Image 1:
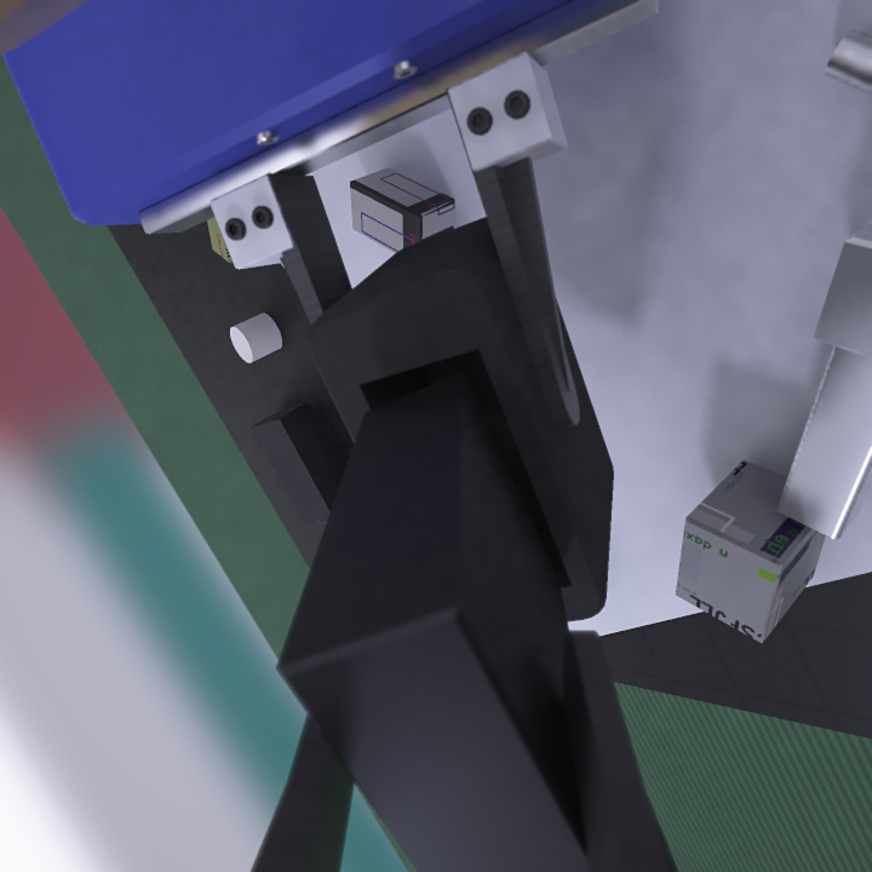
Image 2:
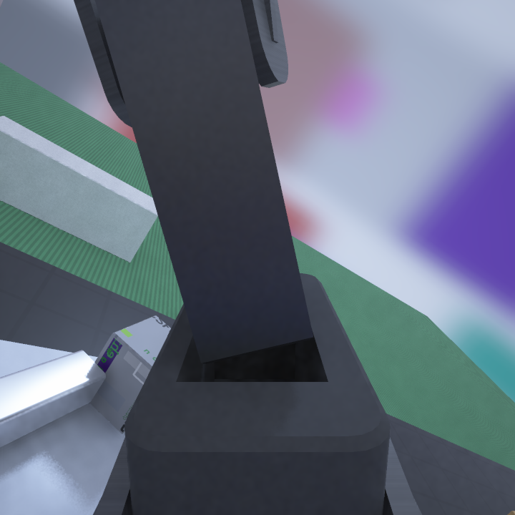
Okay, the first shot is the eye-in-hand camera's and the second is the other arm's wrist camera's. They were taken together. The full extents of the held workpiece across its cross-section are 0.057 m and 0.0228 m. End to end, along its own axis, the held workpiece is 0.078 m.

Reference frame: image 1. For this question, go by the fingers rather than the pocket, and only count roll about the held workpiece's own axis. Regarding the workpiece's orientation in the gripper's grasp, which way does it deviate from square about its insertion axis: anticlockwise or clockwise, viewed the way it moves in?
Anticlockwise

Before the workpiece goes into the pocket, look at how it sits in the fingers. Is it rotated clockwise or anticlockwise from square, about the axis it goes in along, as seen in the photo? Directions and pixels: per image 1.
It's rotated anticlockwise from square.

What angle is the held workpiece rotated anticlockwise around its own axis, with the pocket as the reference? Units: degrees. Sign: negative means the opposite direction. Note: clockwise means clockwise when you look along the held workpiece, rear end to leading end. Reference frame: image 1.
3

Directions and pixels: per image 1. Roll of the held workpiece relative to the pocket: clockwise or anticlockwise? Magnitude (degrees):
3 degrees anticlockwise

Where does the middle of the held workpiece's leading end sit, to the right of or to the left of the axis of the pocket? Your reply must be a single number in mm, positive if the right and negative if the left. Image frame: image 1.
0.3

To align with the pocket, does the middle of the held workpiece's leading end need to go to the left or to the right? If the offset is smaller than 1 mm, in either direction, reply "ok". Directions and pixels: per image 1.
ok

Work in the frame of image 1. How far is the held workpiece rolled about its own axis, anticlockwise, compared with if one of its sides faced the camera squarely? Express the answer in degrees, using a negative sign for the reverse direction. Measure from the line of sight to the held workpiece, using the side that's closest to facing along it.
23

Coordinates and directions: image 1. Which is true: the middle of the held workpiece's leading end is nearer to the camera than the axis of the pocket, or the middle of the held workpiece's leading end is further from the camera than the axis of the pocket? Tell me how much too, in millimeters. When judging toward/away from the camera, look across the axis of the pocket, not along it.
0.3 mm further

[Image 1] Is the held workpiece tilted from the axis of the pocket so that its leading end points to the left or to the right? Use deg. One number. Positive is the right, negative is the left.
-10

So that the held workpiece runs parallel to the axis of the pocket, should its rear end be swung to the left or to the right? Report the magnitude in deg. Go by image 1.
10 degrees left

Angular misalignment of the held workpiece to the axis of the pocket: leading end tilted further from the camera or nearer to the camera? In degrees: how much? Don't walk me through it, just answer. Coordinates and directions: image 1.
8 degrees further

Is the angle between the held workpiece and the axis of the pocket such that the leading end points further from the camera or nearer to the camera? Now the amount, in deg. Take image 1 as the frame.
8 degrees further
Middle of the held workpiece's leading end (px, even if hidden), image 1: (466, 498)
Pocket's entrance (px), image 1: (469, 489)
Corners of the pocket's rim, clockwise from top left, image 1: (358, 384), (478, 348), (572, 586), (462, 602)
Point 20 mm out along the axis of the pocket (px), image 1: (449, 541)
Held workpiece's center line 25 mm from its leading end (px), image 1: (467, 562)
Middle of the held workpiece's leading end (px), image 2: (253, 304)
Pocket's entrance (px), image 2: (253, 317)
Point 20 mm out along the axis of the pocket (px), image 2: (253, 244)
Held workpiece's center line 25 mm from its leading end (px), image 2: (230, 213)
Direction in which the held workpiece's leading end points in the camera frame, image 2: [0.23, 0.95, 0.24]
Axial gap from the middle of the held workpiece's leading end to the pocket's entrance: 3.6 mm
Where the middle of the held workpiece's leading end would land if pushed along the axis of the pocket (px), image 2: (253, 317)
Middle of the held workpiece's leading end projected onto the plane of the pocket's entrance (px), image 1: (470, 490)
